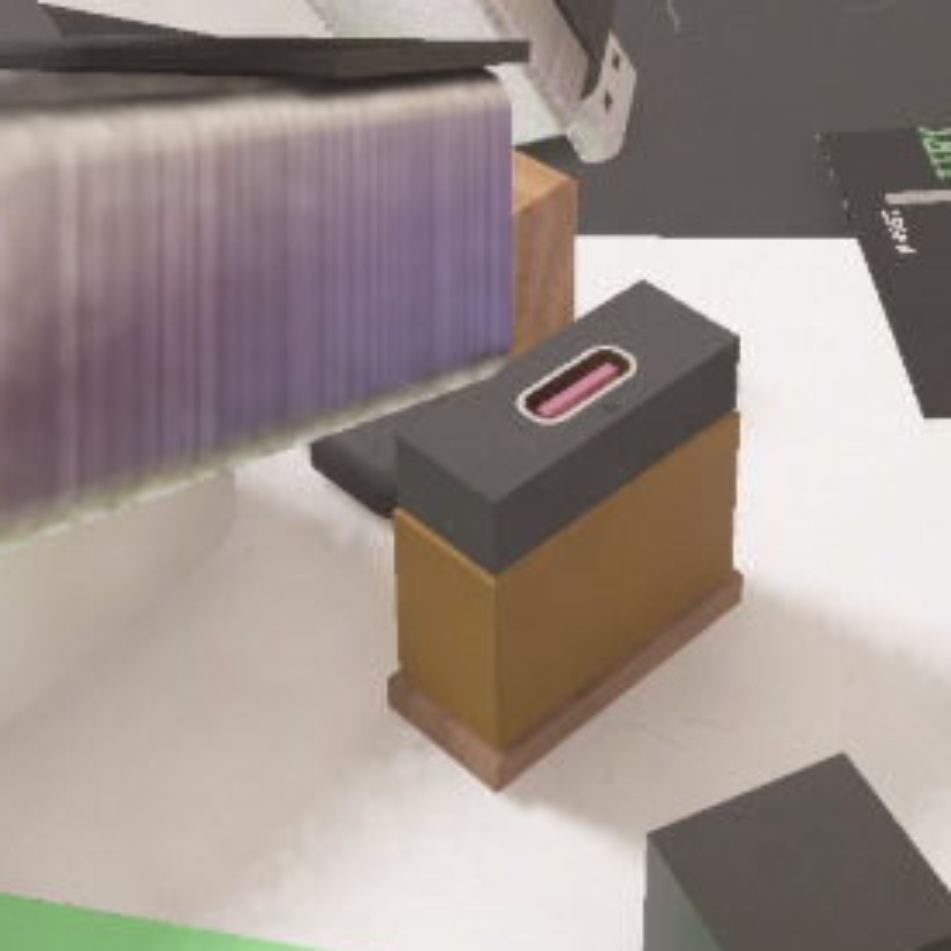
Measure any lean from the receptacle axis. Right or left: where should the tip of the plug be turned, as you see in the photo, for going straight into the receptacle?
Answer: left

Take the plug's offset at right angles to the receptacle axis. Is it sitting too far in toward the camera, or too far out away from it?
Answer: Too far out away from it

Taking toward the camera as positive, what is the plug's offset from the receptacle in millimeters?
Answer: -4.1 mm

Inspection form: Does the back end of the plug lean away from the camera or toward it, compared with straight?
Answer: The back end leans 8° toward the camera.

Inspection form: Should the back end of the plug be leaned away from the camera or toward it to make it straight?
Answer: The back end should be leaned 8° away from the camera.

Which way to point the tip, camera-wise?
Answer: Toward the camera.

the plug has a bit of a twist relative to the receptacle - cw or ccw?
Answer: ccw

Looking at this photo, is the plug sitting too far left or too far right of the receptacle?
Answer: It's sitting too far right.

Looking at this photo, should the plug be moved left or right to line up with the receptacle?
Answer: It should be moved left.
